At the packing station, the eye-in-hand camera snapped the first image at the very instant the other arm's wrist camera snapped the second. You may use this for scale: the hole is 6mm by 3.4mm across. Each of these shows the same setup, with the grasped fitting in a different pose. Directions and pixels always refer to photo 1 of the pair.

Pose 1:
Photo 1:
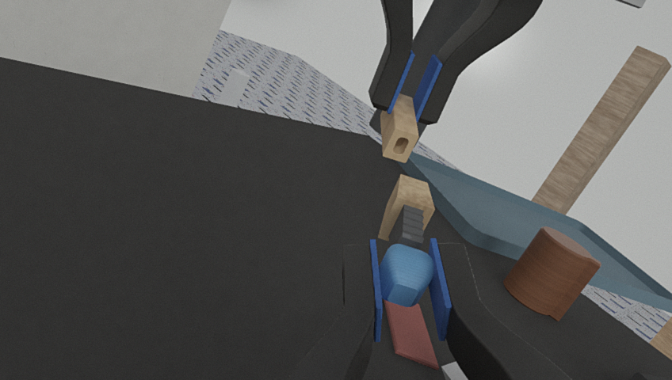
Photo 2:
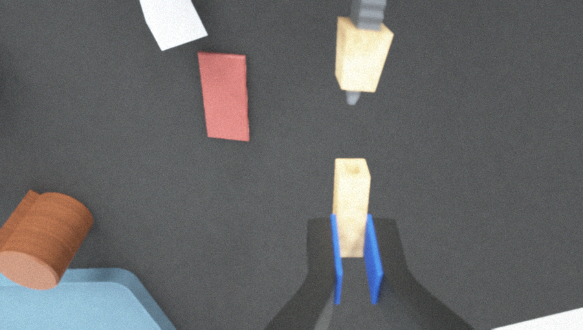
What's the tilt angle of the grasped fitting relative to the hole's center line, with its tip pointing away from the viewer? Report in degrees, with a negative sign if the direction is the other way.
+3.0
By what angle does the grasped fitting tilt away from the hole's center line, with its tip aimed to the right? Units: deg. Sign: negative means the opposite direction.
+5.1
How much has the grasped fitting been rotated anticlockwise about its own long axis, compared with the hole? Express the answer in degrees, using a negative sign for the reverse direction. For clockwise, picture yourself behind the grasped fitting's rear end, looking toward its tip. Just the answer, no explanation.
+2.2
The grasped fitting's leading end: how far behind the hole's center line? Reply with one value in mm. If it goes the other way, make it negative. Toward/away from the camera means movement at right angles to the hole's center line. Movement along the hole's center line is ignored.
+1.4
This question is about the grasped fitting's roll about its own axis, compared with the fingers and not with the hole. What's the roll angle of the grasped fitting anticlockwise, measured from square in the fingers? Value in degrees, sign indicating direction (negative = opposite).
-17.3
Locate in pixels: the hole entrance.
x=400, y=146
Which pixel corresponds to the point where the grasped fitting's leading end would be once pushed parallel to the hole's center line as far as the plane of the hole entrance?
x=403, y=149

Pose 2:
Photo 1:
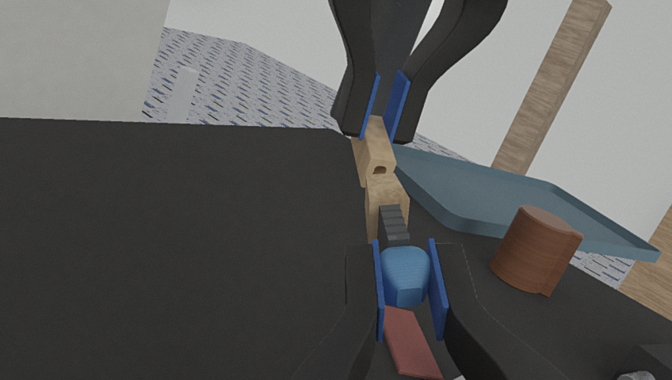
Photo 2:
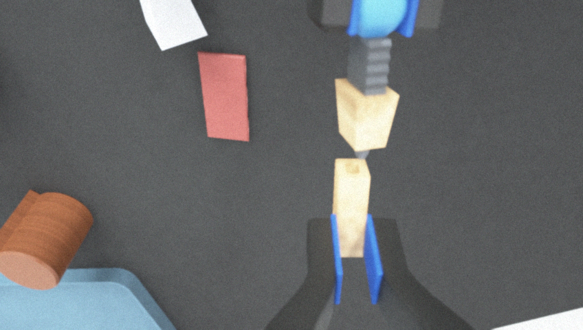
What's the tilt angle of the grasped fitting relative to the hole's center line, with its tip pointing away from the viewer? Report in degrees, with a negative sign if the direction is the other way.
+1.3
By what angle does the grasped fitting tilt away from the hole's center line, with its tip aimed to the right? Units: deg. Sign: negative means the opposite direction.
-0.7
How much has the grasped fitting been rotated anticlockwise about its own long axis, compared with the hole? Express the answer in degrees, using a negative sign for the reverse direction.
+14.9
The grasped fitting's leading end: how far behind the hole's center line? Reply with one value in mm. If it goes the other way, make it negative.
-1.7
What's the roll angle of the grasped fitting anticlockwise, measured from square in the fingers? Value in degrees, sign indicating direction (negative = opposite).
+0.1
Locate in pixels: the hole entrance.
x=378, y=174
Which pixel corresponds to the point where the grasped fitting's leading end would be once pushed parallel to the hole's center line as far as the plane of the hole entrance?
x=374, y=171

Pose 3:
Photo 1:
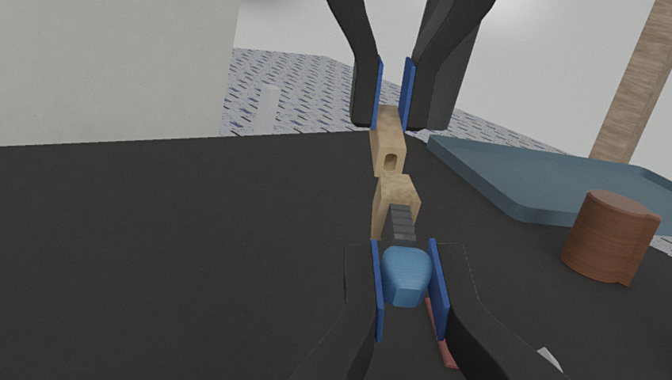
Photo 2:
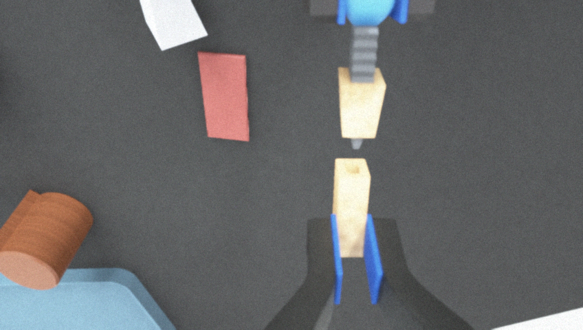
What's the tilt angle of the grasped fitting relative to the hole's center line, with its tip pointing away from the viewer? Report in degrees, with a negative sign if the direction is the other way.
-0.2
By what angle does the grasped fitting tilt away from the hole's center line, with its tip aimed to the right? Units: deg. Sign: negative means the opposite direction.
+0.1
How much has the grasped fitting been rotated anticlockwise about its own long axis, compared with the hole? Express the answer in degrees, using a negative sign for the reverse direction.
-3.0
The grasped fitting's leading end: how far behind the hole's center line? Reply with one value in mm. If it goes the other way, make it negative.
+1.2
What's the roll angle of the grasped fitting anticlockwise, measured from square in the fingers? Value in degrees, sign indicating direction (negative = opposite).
-9.0
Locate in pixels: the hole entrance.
x=390, y=162
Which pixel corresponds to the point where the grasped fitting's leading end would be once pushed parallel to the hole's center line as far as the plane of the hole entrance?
x=386, y=166
